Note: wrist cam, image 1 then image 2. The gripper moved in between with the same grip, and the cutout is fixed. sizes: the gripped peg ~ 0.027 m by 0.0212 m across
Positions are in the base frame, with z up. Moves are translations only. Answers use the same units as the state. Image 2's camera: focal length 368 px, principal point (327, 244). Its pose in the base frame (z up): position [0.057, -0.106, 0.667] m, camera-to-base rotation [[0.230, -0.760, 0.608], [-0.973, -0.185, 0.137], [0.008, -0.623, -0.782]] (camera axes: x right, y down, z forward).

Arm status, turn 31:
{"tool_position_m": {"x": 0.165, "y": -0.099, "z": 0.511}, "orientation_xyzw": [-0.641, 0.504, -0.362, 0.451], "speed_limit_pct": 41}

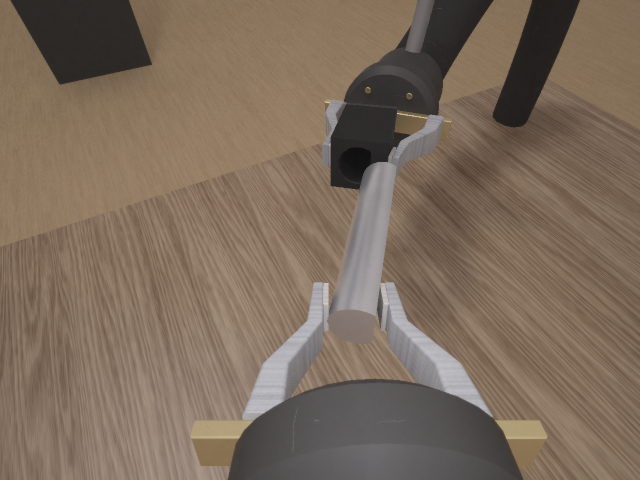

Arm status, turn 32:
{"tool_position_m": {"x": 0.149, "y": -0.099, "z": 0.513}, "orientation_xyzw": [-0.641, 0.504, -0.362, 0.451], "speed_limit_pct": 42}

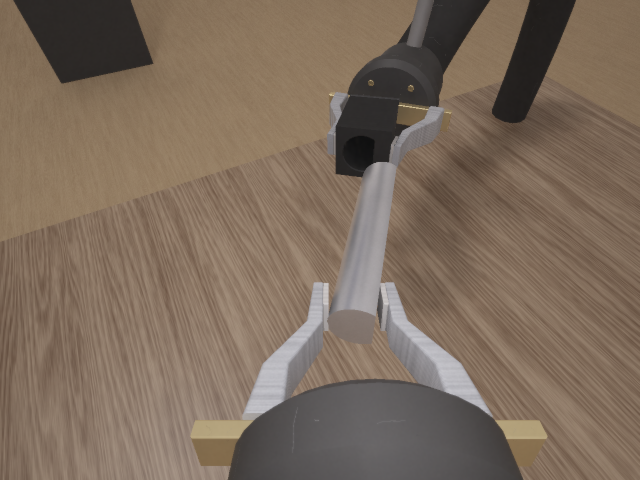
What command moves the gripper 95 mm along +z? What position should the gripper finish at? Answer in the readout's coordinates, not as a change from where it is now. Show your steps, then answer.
Now at {"x": 0.149, "y": -0.099, "z": 0.513}
Move by {"x": 0.000, "y": 0.000, "z": 0.095}
x: 0.149 + 0.000 = 0.149
y: -0.099 + 0.000 = -0.099
z: 0.513 + 0.095 = 0.608
Final answer: {"x": 0.149, "y": -0.099, "z": 0.608}
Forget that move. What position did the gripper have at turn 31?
{"x": 0.165, "y": -0.099, "z": 0.511}
